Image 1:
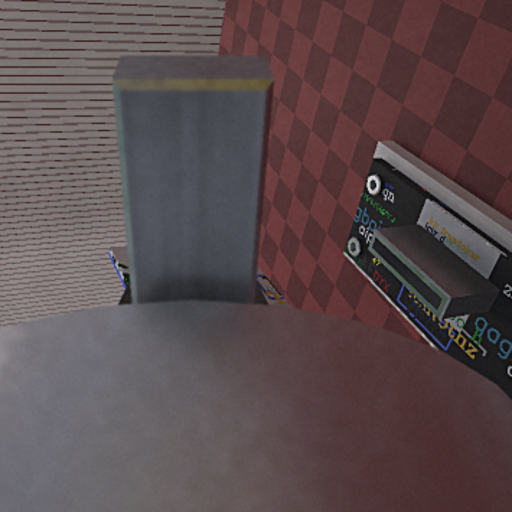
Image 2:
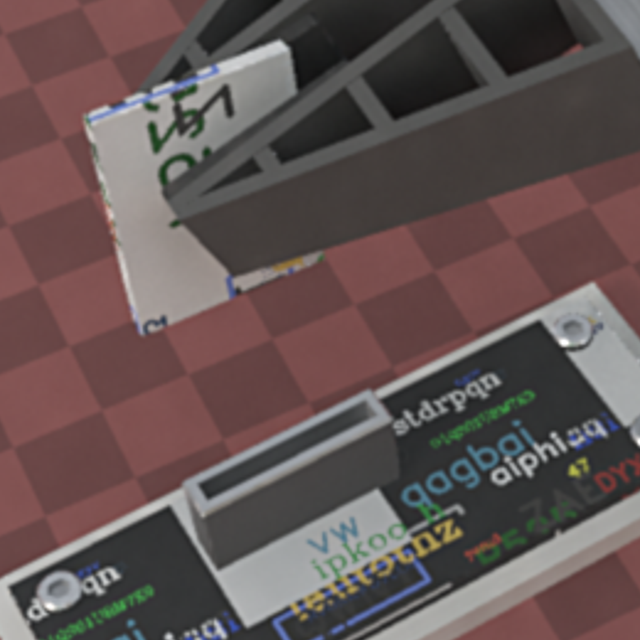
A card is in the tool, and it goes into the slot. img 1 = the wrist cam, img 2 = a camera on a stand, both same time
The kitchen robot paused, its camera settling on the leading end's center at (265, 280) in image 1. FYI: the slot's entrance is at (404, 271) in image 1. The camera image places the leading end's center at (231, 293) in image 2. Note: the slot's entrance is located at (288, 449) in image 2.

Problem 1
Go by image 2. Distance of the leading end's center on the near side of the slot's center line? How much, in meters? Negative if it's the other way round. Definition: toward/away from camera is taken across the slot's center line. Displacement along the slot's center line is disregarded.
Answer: 0.0005
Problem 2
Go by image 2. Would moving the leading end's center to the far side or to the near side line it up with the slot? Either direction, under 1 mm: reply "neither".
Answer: neither
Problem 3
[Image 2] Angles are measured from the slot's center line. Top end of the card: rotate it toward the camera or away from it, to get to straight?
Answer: Toward
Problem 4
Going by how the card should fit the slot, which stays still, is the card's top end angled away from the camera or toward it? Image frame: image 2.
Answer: The top end is angled 9 degrees away from the camera.
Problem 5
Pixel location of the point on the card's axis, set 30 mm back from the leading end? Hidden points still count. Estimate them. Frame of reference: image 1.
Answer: (135, 285)
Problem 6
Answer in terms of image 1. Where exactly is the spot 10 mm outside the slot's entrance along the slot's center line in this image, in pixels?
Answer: (368, 276)
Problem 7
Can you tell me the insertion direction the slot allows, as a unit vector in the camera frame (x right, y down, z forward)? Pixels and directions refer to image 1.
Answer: [0.94, -0.11, 0.32]
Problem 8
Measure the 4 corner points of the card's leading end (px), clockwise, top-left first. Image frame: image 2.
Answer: (135, 327), (317, 250), (325, 259), (143, 337)
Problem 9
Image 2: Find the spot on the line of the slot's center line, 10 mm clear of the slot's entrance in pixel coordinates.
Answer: (278, 405)
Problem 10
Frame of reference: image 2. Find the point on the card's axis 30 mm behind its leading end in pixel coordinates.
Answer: (190, 94)
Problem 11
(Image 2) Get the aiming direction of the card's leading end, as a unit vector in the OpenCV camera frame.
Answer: [0.03, 0.74, 0.67]
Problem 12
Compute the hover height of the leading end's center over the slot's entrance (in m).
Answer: 0.0347 m
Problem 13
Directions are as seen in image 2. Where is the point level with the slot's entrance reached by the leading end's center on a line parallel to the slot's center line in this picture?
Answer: (268, 457)
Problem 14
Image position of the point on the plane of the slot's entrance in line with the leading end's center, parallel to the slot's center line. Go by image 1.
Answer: (397, 263)
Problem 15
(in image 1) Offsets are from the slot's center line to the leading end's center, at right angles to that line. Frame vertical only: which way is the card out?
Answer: Toward the top
